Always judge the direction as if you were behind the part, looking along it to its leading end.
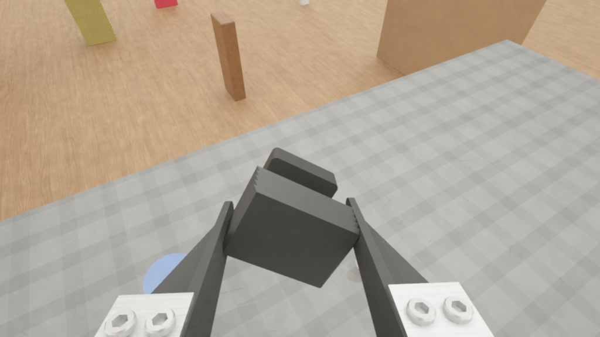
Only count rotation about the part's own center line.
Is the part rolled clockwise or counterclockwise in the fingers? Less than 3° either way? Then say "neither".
clockwise
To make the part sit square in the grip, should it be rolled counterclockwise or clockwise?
counterclockwise
